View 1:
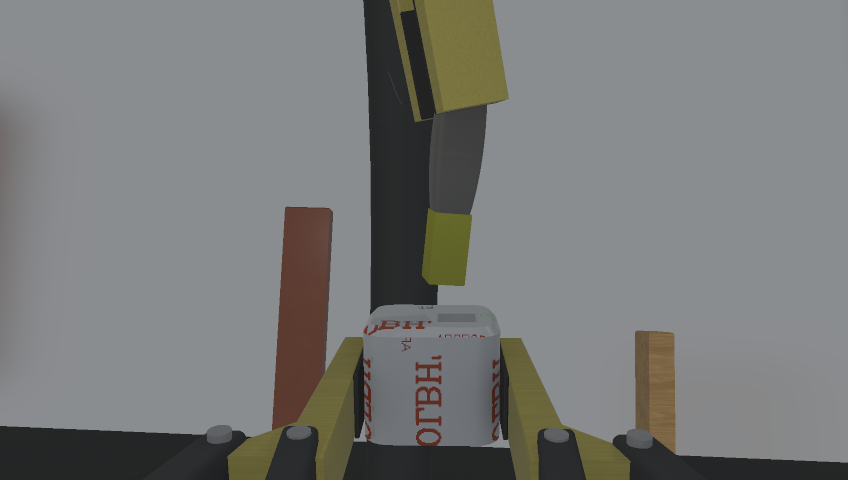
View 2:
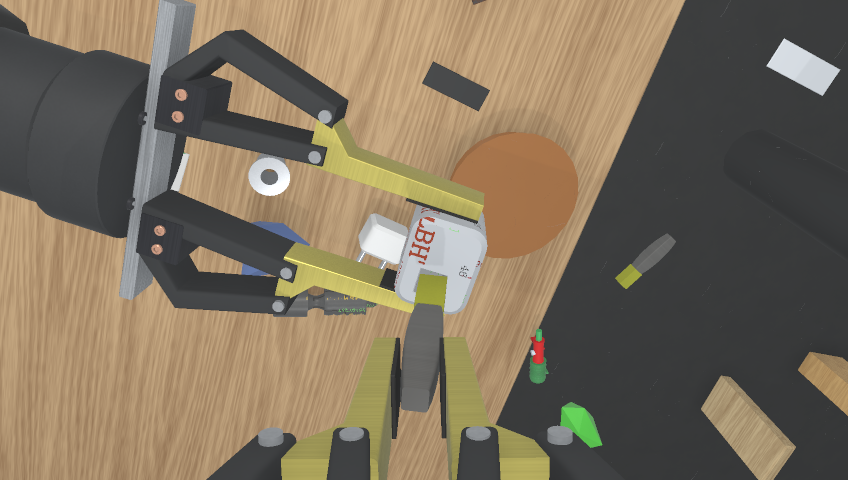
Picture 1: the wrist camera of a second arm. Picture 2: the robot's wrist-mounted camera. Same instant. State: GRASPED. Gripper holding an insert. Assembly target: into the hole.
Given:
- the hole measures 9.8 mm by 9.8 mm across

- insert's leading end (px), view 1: (442, 281)
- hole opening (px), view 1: (457, 316)
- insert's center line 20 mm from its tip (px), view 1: (450, 205)
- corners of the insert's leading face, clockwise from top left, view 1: (422, 276), (455, 278), (463, 286), (429, 284)
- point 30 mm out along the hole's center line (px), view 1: (457, 203)
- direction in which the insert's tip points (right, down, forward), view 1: [-0.10, 0.99, 0.14]
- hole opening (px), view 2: (430, 284)
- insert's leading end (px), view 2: (432, 286)
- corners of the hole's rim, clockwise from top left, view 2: (421, 268), (447, 276), (438, 299), (413, 291)
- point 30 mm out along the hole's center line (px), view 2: (425, 324)
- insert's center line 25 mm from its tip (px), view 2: (426, 327)
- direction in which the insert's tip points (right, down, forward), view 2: [0.10, -0.45, 0.89]
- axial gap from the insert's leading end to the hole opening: 10 mm
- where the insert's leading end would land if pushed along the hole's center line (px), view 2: (433, 275)
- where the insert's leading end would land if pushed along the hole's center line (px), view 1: (442, 316)
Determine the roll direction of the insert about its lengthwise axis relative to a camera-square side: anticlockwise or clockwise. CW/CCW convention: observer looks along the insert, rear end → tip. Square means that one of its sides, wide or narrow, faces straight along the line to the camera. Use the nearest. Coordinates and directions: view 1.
anticlockwise
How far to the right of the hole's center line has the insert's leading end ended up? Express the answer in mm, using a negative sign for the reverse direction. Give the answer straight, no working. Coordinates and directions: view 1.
-4
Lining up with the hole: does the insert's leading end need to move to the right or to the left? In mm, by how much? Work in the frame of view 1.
4 mm right
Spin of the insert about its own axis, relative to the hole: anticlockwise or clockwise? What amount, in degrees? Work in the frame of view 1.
13° anticlockwise
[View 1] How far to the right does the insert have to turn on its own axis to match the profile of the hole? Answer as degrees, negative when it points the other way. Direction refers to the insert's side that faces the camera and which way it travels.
-13
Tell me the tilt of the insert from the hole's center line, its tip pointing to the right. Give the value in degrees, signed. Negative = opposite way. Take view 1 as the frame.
-6
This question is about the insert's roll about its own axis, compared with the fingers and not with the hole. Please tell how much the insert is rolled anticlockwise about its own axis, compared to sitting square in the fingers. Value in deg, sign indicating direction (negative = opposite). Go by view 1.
-5
